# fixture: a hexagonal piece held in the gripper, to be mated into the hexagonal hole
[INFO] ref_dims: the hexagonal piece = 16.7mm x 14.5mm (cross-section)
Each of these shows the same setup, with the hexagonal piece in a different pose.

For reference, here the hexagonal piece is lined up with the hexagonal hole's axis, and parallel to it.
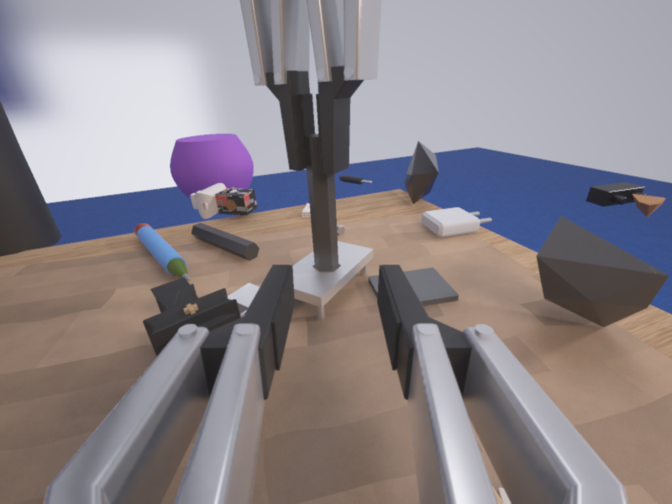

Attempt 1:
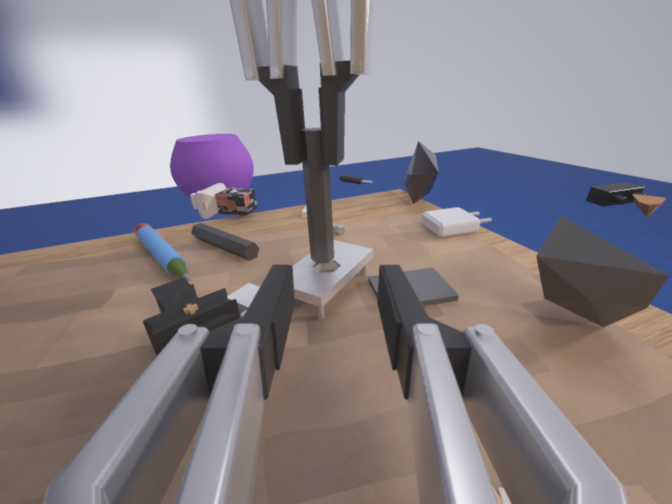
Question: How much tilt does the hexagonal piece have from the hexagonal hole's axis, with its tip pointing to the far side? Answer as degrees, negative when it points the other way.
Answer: 0
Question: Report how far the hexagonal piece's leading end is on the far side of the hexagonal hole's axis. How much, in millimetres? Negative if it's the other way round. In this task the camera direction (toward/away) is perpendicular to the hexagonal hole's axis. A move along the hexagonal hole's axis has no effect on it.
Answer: +6.3
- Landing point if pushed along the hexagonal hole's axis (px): (322, 261)
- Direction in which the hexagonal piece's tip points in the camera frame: [0.04, 0.89, 0.46]

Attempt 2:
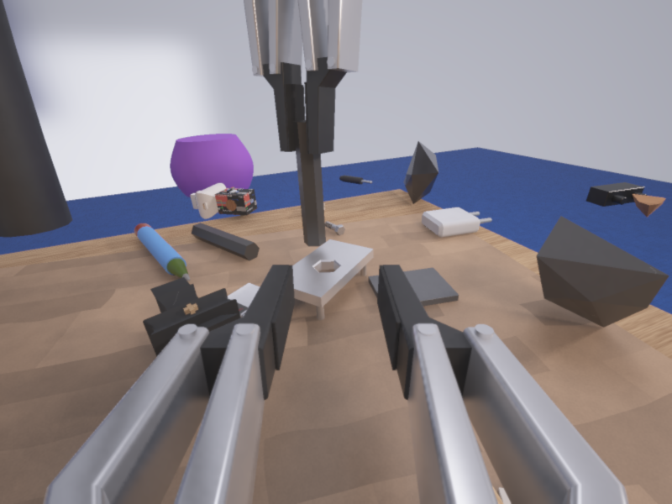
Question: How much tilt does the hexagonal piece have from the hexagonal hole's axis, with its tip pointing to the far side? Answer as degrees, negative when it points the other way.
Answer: -1
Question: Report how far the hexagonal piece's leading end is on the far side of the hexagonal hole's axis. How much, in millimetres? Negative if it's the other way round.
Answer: +27.7
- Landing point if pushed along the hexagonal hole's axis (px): (315, 248)
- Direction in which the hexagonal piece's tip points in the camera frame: [0.04, 0.89, 0.45]

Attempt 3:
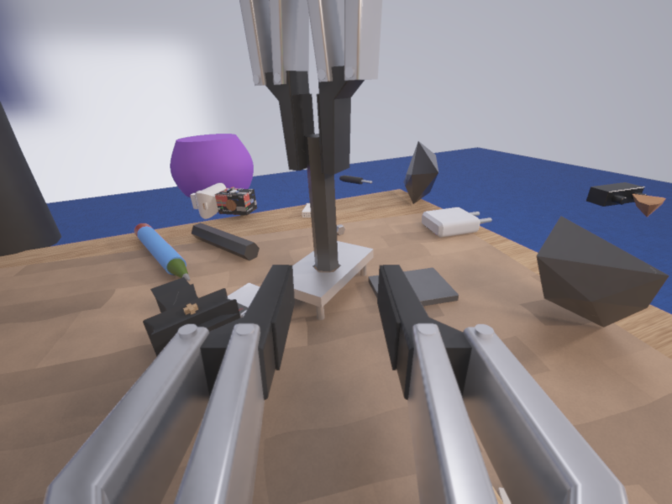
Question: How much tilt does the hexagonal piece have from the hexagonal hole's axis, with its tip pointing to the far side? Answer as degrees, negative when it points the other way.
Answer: 0
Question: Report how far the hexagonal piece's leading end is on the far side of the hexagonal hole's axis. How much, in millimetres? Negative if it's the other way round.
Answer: -0.2
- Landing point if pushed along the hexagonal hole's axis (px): (326, 266)
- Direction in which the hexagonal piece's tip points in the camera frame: [0.04, 0.89, 0.46]

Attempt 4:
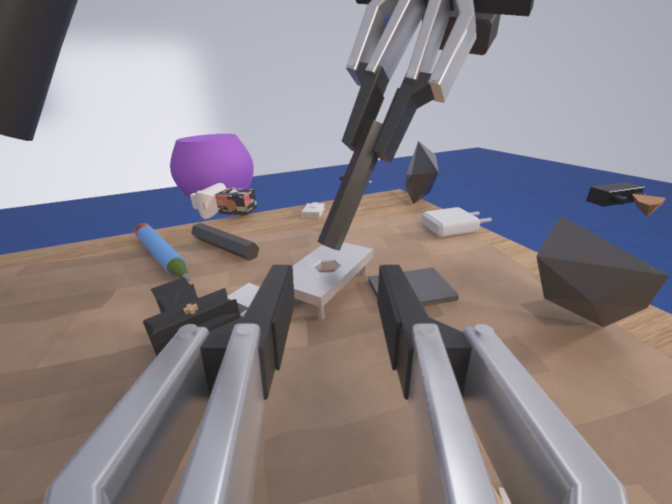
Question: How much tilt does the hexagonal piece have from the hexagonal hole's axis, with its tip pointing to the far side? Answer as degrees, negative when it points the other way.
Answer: -19
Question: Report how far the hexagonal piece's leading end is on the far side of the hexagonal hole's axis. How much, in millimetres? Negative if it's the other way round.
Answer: +3.0
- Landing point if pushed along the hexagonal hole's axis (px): (329, 263)
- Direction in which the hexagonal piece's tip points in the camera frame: [-0.38, 0.92, 0.11]

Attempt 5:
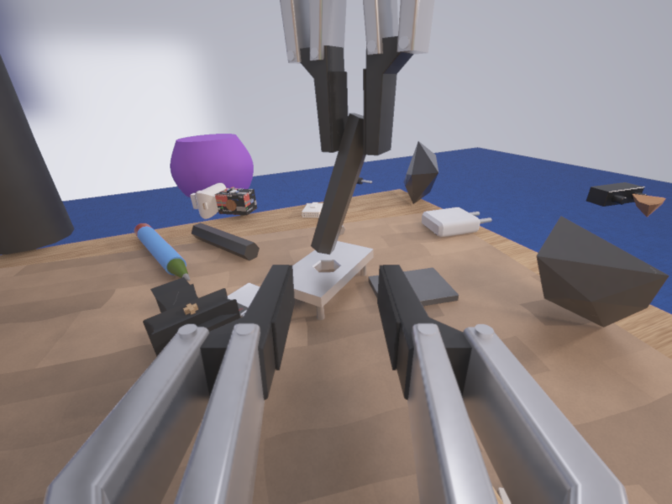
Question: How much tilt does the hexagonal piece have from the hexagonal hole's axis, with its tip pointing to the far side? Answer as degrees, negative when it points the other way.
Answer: +4
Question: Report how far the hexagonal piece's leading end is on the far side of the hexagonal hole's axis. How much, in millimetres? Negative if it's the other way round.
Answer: +0.9
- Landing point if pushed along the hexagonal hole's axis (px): (323, 265)
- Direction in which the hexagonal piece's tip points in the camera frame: [-0.28, 0.83, 0.48]
